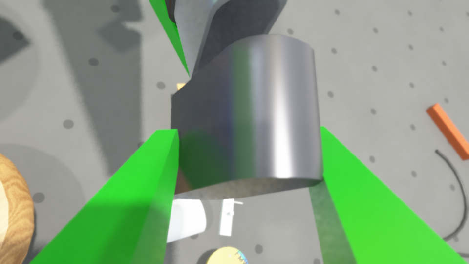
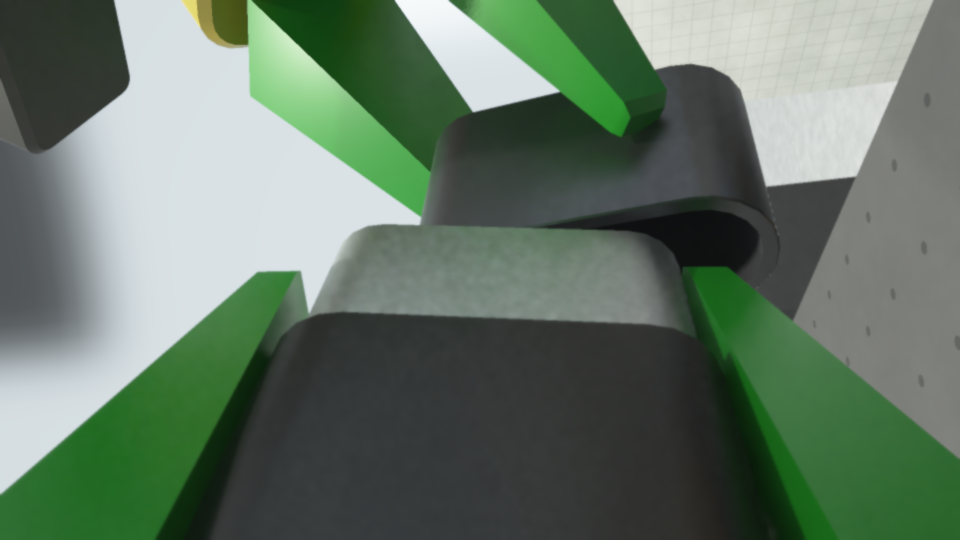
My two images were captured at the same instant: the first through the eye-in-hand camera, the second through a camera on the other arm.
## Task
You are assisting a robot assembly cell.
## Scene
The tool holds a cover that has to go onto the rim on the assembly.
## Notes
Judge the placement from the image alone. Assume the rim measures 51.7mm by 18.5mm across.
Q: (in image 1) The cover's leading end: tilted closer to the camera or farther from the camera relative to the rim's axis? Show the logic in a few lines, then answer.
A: If it were straight, the cover would be seen about 70° from end-on
It's seen about 66° from end-on
Its back end leans 70 - 66 = 4° closer to the camera, so its leading end points farther from the camera
So: Farther
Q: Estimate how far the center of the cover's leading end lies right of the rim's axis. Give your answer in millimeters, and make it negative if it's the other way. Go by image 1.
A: -2.2
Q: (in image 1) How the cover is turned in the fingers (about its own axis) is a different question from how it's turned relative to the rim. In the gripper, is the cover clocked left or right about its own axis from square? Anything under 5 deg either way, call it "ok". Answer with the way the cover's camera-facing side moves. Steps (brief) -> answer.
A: Across its leading end, its midline runs from (196, 73) to (266, 88)
Square in the fingers, that would run from (192, 82) to (274, 80)
So it's rolled about 32° right
So: Right
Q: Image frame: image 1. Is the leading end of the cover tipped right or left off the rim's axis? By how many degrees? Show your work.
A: Leading end at (233, 81)
30 mm back along its center line: (235, 180)
If it were straight, that would be at (260, 177)
The difference has a component of 25.2 px left
At about 3.54 px/mm, that's 25.2 / 3.54 = 7.1 mm
Its back end leans asin(7.1 / 30) = 14° that way, so its leading end points right
So: Right, 14 deg
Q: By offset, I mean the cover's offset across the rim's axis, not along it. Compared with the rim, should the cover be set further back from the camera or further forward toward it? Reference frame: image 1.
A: Further forward
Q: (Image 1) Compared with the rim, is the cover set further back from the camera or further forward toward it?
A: Further back
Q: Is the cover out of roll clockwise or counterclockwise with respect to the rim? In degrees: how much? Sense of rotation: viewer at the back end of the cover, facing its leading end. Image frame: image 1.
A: Clockwise, 17 deg
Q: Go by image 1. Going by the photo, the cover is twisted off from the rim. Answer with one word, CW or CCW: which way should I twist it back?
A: CCW
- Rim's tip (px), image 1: (231, 46)
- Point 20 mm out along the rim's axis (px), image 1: (251, 115)
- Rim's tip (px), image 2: (504, 280)
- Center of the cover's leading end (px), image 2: (584, 275)
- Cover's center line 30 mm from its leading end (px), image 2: (583, 153)
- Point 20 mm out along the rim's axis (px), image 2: (511, 215)
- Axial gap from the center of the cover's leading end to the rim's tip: 5.2 mm
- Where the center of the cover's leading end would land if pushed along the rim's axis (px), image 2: (585, 294)
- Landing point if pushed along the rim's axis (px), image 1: (229, 66)
